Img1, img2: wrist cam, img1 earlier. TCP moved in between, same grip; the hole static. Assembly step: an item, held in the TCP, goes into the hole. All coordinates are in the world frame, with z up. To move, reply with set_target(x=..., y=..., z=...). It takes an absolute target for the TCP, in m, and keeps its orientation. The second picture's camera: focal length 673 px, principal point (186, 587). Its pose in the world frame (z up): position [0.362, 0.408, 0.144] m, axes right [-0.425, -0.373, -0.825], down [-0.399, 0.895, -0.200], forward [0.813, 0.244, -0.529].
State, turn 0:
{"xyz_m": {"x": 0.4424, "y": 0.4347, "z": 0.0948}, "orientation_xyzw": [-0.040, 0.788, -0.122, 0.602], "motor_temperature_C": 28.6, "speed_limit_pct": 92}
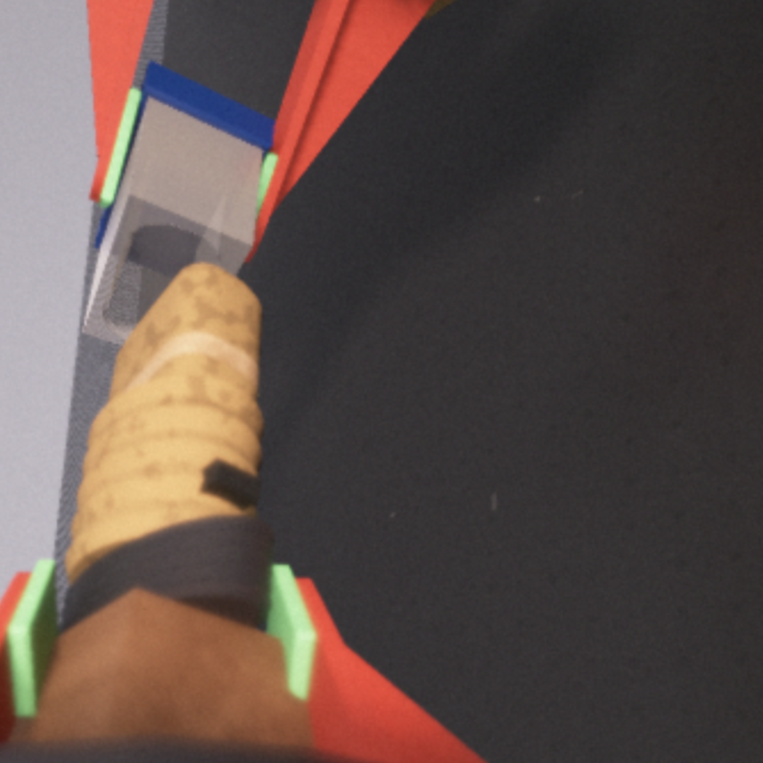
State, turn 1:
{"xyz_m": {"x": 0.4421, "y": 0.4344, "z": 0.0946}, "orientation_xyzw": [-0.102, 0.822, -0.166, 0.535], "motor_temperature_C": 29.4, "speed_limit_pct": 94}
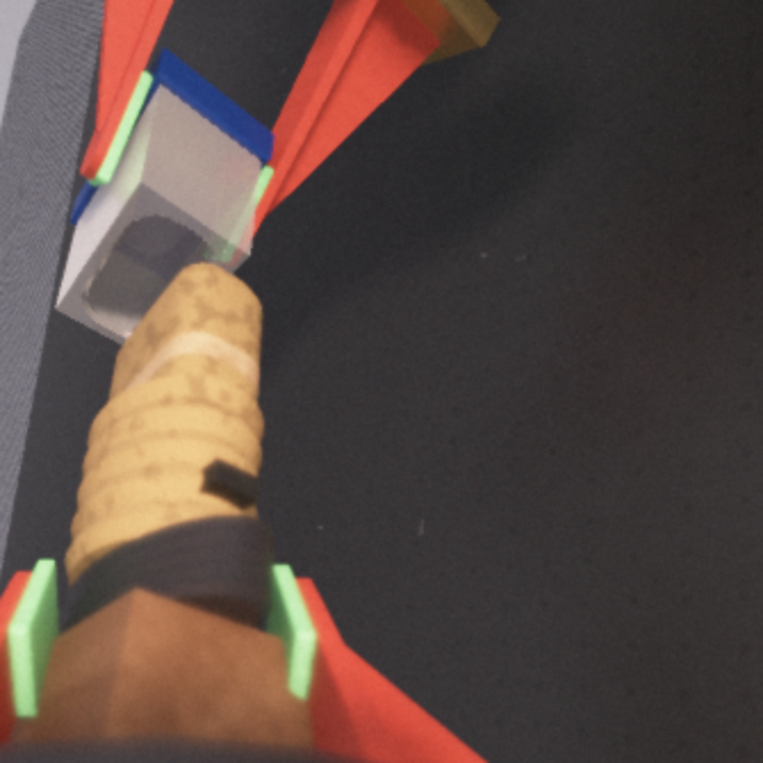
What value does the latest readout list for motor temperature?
29.4 C
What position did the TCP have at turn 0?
{"x": 0.4424, "y": 0.4347, "z": 0.0948}
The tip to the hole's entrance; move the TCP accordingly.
set_target(x=0.4692, y=0.4278, z=0.0940)
